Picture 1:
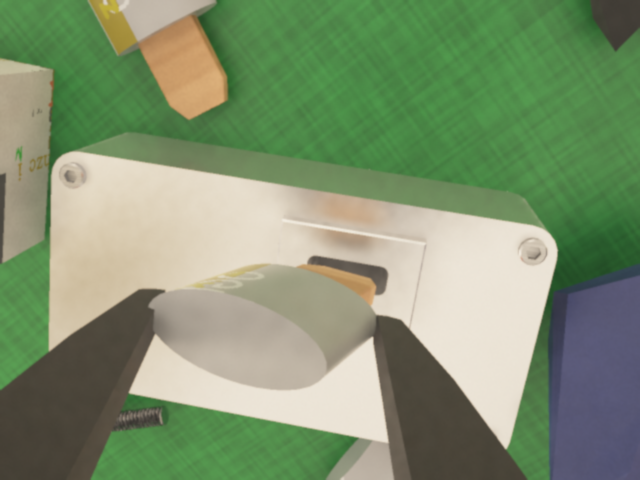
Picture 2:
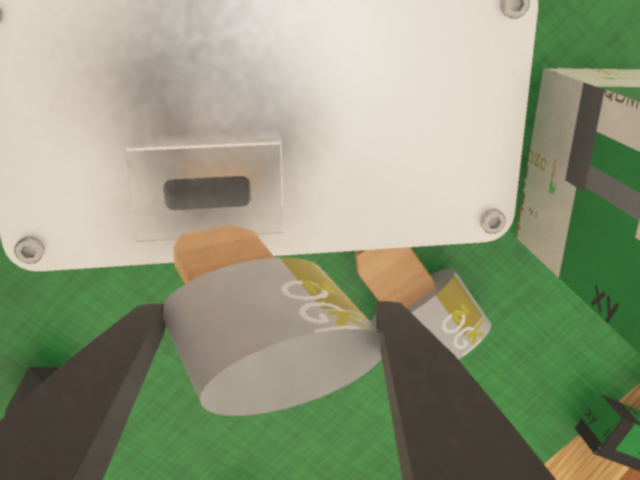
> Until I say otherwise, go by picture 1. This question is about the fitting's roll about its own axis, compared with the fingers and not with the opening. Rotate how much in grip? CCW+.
+2°

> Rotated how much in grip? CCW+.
-2°

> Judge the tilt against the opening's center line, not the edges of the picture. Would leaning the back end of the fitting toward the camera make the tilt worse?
Yes

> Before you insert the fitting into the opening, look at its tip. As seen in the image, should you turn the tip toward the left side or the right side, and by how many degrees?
The left side, 18 degrees

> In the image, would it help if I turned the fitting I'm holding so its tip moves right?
No

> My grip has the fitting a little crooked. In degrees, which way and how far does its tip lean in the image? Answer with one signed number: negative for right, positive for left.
-18°

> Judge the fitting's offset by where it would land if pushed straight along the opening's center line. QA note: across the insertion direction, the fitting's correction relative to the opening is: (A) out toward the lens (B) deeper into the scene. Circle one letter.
B

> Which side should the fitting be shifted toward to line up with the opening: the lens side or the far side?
the far side

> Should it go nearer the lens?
No
